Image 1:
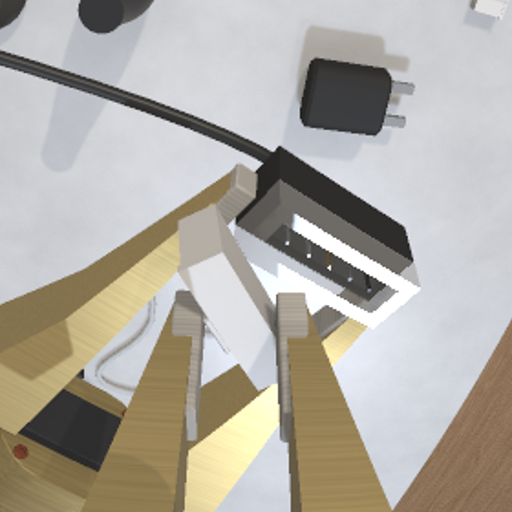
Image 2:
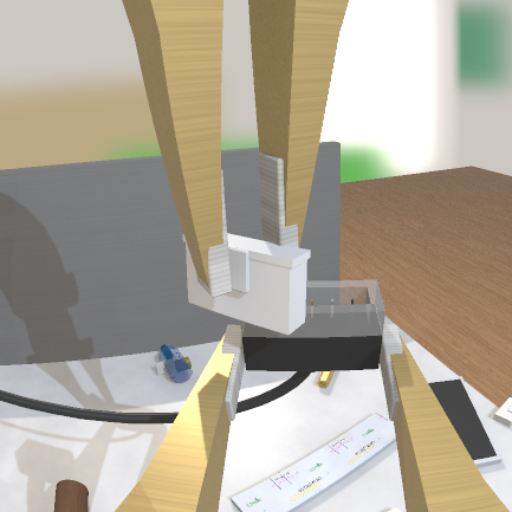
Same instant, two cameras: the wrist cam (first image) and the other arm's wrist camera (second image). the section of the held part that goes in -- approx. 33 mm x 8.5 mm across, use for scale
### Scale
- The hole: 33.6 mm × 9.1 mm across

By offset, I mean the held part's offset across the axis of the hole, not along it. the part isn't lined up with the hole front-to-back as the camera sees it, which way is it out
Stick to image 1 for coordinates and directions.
forward, toward the camera
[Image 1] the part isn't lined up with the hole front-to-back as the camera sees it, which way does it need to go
back, away from the camera
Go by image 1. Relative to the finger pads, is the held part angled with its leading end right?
no
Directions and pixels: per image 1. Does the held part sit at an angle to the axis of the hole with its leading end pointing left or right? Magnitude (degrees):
left, 9°
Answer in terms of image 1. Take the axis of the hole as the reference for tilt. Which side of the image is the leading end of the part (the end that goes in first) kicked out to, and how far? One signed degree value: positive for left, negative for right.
9°
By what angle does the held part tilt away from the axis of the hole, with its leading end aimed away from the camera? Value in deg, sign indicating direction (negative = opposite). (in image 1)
8
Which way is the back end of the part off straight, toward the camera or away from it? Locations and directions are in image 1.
Toward the camera, by 8°.
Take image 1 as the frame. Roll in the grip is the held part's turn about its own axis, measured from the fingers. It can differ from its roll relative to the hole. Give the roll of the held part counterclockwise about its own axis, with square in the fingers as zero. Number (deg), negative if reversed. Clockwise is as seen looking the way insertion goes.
26
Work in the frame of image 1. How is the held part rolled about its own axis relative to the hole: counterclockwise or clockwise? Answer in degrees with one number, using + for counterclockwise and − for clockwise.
-28
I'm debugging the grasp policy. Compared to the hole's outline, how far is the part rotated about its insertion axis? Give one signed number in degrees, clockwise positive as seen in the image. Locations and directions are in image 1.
28°
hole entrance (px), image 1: [330, 272]
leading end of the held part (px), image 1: [231, 269]
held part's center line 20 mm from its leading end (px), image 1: [241, 326]
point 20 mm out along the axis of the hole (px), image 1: [336, 338]
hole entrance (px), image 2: [311, 296]
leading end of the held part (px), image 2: [244, 313]
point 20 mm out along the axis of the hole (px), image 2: [311, 236]
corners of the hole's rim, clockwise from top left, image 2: [256, 287], [367, 286], [370, 304], [253, 305]
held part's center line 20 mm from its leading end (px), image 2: [243, 244]
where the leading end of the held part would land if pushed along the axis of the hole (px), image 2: [244, 319]
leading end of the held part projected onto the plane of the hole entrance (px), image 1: [231, 264]
